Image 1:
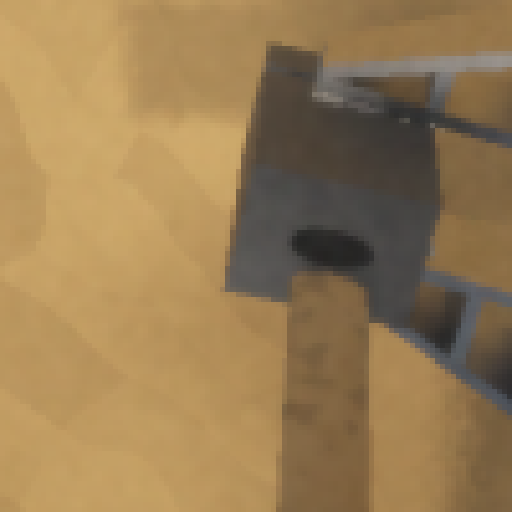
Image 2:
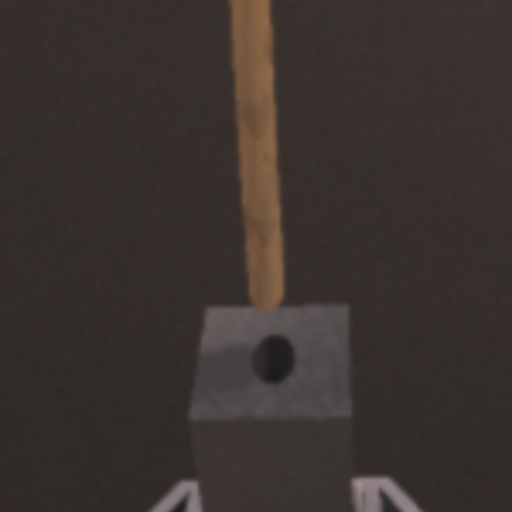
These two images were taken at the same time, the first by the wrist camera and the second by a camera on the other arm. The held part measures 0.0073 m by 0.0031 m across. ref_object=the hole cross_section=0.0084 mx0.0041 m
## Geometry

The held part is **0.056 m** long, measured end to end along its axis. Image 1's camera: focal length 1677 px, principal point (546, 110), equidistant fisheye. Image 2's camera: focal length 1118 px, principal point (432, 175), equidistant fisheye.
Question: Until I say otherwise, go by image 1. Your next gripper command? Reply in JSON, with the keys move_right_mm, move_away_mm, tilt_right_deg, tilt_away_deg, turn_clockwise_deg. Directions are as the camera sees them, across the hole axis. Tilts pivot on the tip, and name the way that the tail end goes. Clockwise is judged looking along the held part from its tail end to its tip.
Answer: {"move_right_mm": 0.2, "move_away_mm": -0.2, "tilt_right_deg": 0, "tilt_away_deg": 0, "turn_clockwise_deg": 0}
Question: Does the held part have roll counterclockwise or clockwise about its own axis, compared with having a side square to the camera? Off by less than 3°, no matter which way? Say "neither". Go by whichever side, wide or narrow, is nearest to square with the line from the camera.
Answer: clockwise
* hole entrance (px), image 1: (331, 248)
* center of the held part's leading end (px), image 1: (328, 288)
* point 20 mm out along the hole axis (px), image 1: (330, 360)
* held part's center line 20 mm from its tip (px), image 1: (326, 411)
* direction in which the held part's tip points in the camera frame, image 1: [-0.10, -0.41, 0.90]
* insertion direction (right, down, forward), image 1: [-0.11, -0.41, 0.91]
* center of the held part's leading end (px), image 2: (266, 290)
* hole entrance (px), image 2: (273, 358)
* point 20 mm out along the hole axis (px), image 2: (262, 163)
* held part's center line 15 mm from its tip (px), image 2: (257, 137)
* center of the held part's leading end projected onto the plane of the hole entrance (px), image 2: (271, 357)
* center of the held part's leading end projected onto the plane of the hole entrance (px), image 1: (329, 250)
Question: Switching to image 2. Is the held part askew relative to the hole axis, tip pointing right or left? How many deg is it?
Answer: 0°
